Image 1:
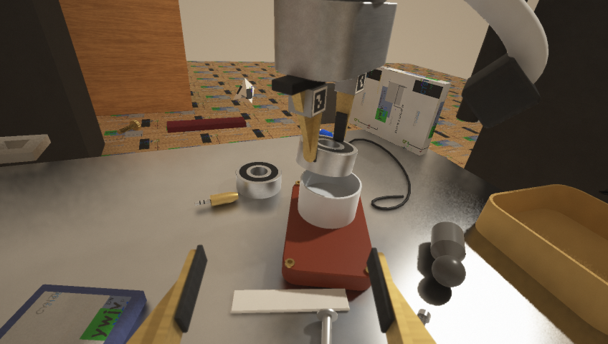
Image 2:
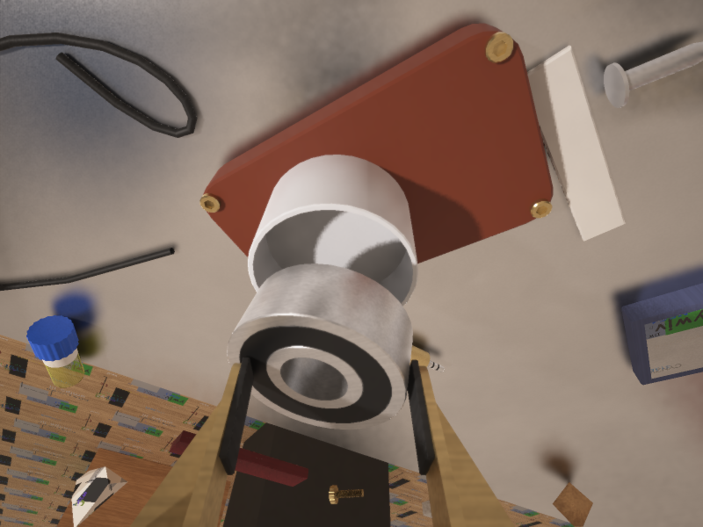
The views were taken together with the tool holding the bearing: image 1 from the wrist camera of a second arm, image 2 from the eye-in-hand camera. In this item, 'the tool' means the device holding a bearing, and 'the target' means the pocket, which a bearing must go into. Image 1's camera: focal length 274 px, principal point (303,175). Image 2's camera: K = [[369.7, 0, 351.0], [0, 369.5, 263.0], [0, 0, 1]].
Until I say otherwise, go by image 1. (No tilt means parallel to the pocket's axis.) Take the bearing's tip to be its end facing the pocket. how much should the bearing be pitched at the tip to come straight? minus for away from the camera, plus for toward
-9°
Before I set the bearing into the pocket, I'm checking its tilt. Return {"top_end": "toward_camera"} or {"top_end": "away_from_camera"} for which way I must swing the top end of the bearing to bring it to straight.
{"top_end": "toward_camera"}
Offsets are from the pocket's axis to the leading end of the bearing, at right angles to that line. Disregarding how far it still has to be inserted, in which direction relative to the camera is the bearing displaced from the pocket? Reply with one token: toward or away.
away
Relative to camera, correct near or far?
Near
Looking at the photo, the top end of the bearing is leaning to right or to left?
right
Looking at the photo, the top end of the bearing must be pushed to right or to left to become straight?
left
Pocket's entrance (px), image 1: (331,180)
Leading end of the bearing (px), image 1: (323,164)
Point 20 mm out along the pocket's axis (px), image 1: (334,158)
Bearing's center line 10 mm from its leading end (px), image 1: (326,152)
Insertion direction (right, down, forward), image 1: [-0.08, 0.85, 0.52]
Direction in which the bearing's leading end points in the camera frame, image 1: [-0.20, 0.90, 0.39]
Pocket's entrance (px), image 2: (332,277)
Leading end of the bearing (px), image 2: (331,327)
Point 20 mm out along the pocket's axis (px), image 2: (327,330)
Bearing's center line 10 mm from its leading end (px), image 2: (322,355)
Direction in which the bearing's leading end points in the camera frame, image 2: [0.21, -0.61, 0.77]
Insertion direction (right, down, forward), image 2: [0.03, -0.65, 0.76]
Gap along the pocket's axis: 12.1 mm
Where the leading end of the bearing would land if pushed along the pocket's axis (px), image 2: (334,297)
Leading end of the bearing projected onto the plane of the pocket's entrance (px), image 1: (322,177)
